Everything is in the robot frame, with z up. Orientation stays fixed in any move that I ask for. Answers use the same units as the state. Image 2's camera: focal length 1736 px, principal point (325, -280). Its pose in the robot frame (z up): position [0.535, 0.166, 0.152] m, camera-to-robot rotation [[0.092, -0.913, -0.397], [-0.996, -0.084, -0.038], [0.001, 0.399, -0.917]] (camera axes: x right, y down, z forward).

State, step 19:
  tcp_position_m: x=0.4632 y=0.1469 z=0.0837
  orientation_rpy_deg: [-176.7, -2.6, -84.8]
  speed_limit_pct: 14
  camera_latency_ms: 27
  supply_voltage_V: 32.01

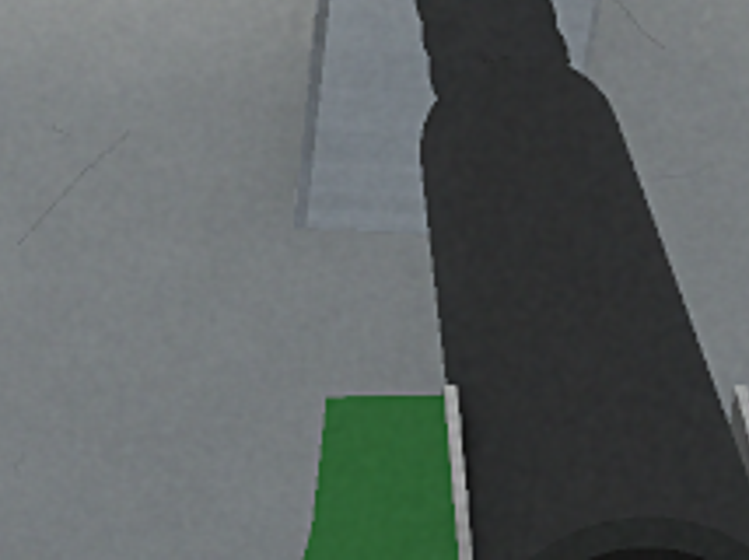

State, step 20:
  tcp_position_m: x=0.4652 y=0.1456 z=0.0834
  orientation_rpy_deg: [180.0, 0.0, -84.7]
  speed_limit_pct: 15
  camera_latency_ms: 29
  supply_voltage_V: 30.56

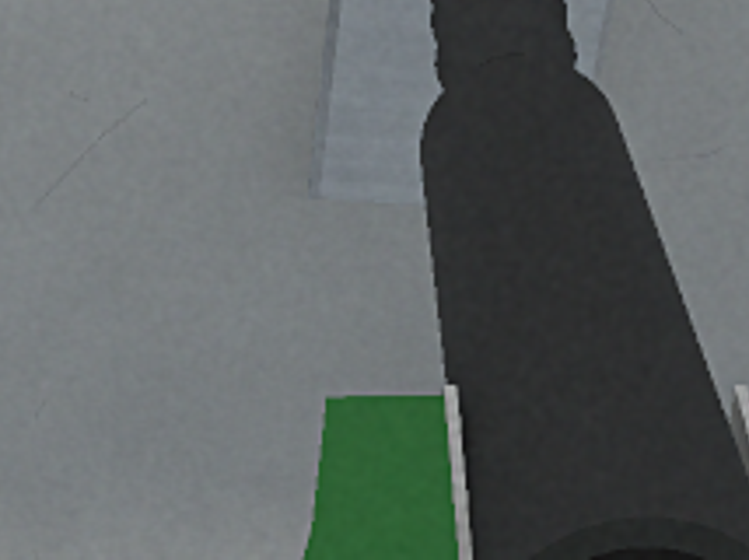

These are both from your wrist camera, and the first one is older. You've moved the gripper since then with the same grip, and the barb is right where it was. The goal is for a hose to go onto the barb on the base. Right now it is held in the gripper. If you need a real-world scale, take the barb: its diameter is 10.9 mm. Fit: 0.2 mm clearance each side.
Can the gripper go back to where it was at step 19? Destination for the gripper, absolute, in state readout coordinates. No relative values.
x=0.4632 y=0.1469 z=0.0837

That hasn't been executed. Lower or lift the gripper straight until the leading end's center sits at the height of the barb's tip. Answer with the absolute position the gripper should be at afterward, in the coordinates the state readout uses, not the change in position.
x=0.4652 y=0.1456 z=0.0782

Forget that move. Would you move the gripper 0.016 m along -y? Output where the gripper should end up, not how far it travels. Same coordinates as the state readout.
x=0.4652 y=0.1296 z=0.0834
